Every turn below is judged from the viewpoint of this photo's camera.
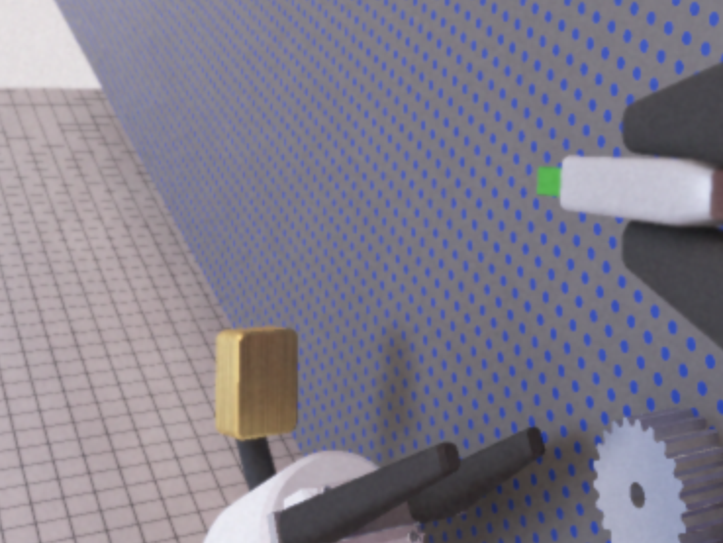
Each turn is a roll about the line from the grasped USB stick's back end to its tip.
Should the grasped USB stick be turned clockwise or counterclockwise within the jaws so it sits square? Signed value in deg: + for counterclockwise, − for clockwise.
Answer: 4
